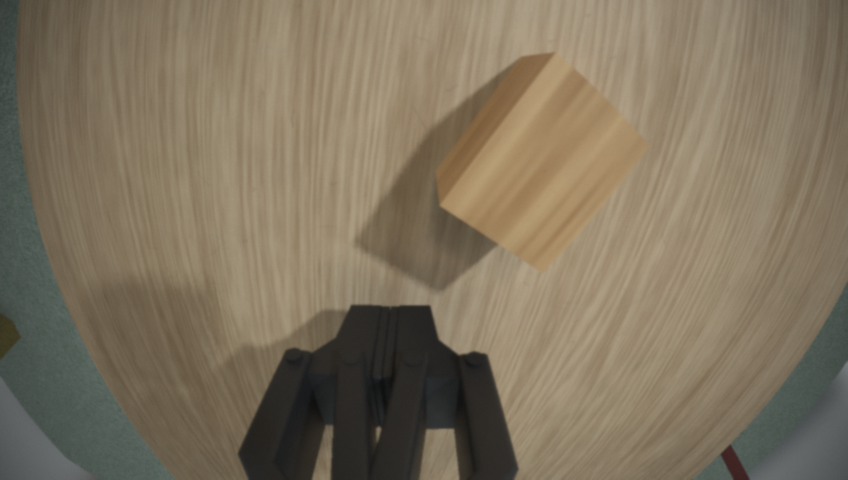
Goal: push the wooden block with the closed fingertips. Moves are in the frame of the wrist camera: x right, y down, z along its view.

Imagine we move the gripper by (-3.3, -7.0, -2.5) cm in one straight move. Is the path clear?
Yes.

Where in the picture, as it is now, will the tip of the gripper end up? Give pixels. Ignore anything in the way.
(268, 96)
